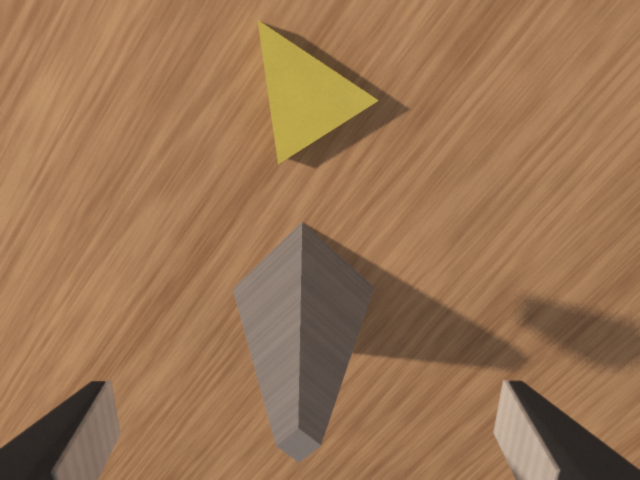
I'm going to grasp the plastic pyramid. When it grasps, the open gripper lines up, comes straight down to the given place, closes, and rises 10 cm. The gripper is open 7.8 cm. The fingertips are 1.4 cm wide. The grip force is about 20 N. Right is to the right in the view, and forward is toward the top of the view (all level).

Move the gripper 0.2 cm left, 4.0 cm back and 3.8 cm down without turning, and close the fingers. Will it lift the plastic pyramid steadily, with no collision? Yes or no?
Yes

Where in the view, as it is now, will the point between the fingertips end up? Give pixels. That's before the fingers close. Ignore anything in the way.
(304, 425)

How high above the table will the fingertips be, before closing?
9.5 cm

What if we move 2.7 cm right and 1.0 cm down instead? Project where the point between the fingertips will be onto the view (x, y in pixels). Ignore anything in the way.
(430, 375)
